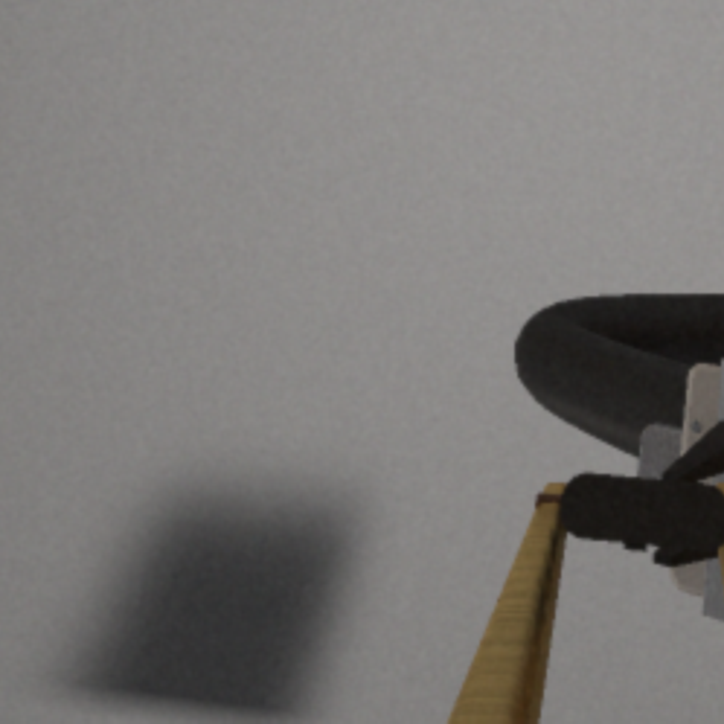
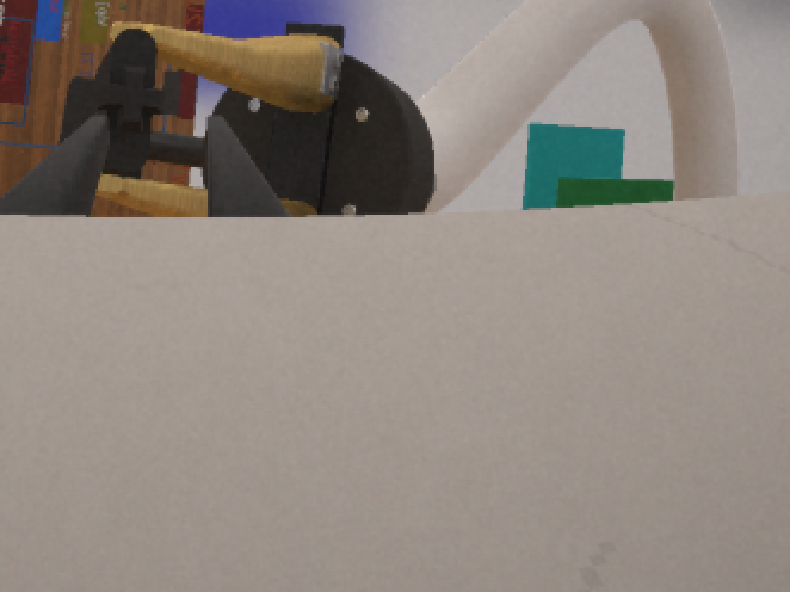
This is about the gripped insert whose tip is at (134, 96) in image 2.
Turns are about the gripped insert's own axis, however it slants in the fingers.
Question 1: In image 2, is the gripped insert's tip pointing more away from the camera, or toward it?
toward
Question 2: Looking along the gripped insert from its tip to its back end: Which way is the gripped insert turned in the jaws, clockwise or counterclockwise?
counterclockwise
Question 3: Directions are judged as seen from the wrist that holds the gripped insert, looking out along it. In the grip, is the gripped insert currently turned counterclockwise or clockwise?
clockwise
